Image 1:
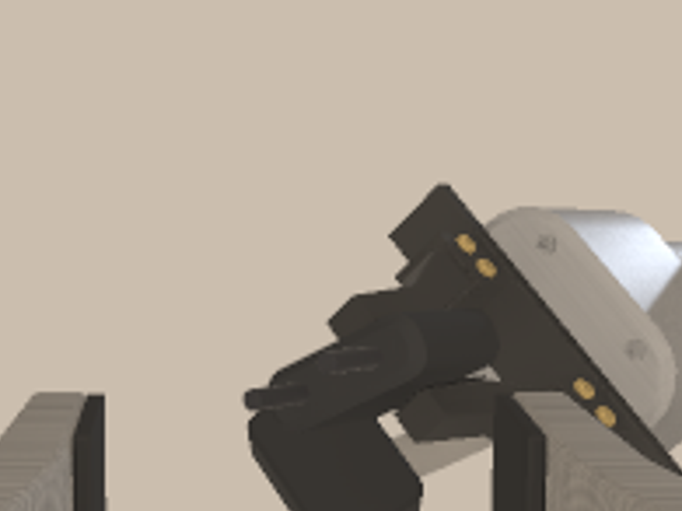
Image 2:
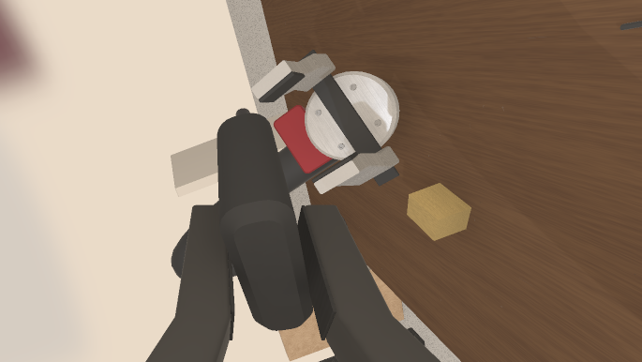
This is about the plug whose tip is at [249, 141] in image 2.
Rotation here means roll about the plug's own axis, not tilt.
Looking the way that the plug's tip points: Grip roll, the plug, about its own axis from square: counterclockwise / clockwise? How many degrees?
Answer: Counterclockwise, 16°
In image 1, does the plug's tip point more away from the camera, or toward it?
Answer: Toward
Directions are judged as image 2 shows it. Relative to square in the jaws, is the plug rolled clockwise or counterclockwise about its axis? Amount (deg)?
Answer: Counterclockwise, 16°
